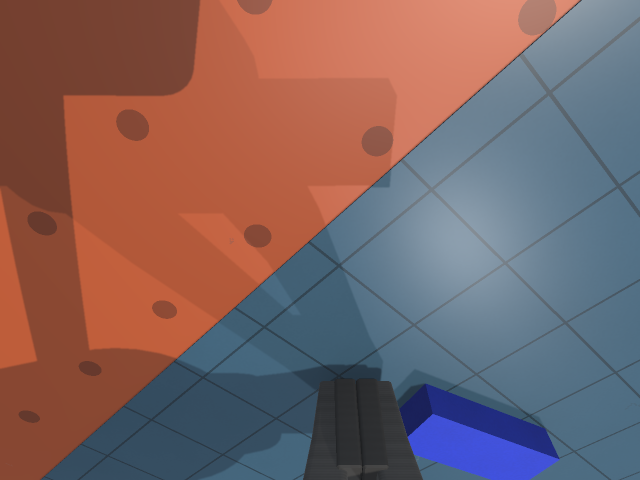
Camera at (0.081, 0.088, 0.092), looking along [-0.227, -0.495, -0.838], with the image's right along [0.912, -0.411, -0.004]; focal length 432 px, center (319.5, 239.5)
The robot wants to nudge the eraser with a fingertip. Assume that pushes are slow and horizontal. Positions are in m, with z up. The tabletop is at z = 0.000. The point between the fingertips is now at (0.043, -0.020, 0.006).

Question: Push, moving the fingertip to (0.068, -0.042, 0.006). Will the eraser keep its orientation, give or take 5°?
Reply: No

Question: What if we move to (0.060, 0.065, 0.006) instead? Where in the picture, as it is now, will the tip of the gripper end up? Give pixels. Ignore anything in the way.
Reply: (273, 132)
